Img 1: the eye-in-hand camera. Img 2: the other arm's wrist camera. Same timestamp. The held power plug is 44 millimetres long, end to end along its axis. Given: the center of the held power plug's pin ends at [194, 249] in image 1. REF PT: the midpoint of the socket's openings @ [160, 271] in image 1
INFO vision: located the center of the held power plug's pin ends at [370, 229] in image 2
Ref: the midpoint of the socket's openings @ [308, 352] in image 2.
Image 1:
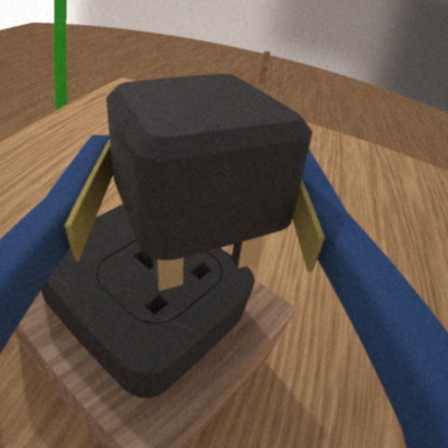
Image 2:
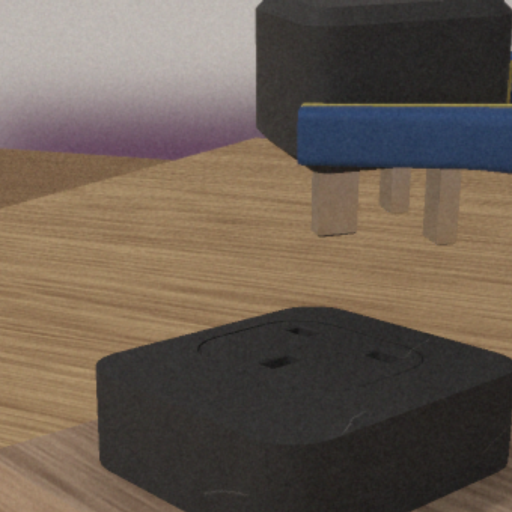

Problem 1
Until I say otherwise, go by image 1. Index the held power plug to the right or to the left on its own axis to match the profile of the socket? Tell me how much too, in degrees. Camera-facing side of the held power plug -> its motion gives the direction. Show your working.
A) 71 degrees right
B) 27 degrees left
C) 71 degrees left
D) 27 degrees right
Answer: Across its bottom, its midline runs from [146, 261] to [238, 237]
Matched to the socket, that would run from [158, 276] to [224, 225]
So it's rolled about 27° to the left
Final answer: D
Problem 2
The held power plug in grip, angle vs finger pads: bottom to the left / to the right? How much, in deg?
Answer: 0 degrees
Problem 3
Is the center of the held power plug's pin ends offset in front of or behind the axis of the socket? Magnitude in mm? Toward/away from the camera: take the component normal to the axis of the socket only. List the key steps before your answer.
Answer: Image 1: bottom at [194, 249], socket at [160, 271]
Image 2: bottom at [370, 229], socket at [308, 352]
Let g be the gap along the axis, d the offset away from image 1's camera, and s the offset to the right in image 1
s ≈ 9.6 mm
In image 1 it looks 7.0 mm out along the axis: 0.67 g + 0.74 d - 0.04 s = 7.0
In image 2 it looks 24.4 mm out along the axis: 0.95 g + 0.03 d + 0.31 s = 24.4
Solving: g = 22.9 mm, d = -10.7 mm
Final answer: In front, 10.7 mm
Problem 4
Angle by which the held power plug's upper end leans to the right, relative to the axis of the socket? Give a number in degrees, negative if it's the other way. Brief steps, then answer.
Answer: Bottom at [194, 249]
30 mm back along its center line: [199, 154]
If it were straight, that would be at [210, 155]
The difference has a component of 11.5 px to the left
At about 4.32 px/mm, that's 11.5 / 4.32 = 2.7 mm
Its upper end leans asin(2.7 / 30) = 5° that way, so its bottom points to the right
Final answer: -5
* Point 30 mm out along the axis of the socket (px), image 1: [166, 202]
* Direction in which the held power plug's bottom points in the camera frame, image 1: [-0.03, 0.82, 0.58]
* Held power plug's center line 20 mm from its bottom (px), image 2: [374, 127]
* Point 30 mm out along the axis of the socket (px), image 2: [312, 201]
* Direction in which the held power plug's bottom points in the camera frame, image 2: [0.03, 0.91, 0.42]
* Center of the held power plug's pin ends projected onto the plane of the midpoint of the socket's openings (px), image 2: [365, 340]
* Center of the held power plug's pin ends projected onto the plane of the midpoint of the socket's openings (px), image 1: [185, 298]
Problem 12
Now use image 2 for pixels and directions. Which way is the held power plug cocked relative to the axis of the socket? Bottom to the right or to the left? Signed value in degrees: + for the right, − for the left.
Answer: 0
